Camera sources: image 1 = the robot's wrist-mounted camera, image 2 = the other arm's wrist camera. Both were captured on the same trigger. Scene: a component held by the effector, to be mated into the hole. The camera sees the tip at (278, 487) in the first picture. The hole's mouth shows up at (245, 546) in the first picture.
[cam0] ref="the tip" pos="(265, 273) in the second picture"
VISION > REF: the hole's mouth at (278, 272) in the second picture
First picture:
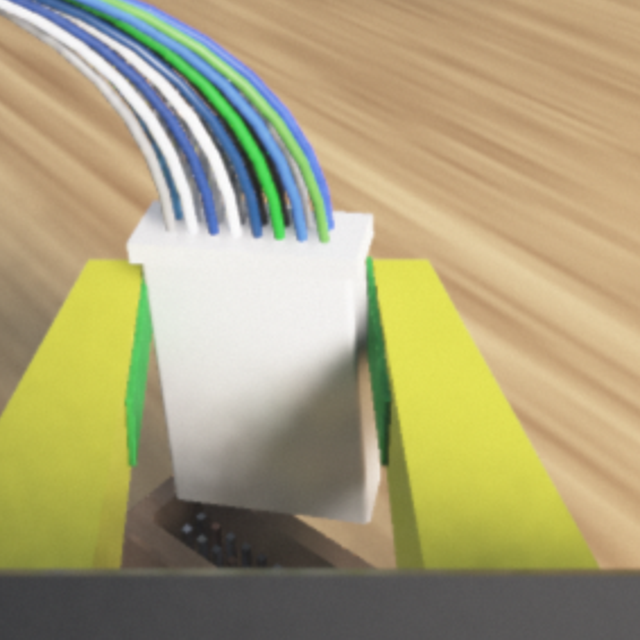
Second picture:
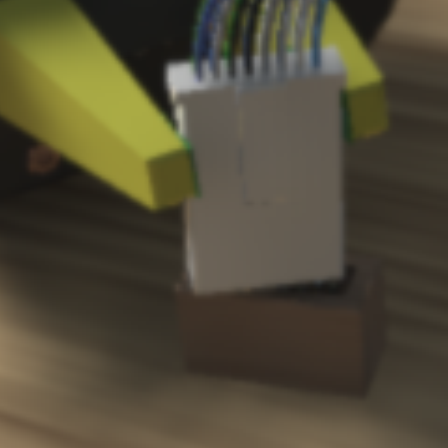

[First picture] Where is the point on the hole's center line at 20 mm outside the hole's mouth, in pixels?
(233, 373)

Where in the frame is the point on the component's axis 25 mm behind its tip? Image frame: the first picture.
(254, 268)

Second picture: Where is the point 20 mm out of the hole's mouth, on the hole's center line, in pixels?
(266, 140)

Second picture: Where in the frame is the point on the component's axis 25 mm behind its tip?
(257, 99)

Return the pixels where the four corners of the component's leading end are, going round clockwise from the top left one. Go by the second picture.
(188, 267), (334, 250), (345, 278), (195, 296)

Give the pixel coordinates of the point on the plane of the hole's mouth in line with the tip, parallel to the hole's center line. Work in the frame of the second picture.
(267, 294)

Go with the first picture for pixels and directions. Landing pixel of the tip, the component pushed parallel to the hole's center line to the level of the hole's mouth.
(279, 514)

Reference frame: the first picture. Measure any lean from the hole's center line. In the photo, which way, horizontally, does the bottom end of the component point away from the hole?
Right

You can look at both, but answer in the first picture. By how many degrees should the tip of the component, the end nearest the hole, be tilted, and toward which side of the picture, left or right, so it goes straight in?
2° to the left

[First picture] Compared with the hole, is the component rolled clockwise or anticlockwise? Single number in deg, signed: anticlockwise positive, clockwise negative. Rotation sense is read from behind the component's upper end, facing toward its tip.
27

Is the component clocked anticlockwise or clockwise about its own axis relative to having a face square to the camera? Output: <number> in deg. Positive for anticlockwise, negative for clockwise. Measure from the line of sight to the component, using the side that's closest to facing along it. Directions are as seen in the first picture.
-19

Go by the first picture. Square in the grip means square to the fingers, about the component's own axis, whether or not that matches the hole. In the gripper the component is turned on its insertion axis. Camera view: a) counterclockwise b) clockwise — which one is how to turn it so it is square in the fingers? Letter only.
a

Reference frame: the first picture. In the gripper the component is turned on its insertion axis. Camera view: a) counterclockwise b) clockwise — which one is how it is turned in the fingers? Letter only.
b

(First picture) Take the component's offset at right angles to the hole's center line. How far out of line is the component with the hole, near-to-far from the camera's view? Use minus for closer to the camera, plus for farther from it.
+4 mm

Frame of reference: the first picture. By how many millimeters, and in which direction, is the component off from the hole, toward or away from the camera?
4 mm away from the camera

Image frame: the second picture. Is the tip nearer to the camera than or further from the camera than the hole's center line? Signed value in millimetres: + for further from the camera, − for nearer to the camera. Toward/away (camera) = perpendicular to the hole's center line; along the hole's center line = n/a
-5

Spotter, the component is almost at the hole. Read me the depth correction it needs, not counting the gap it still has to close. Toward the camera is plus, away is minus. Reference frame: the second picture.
-5 mm
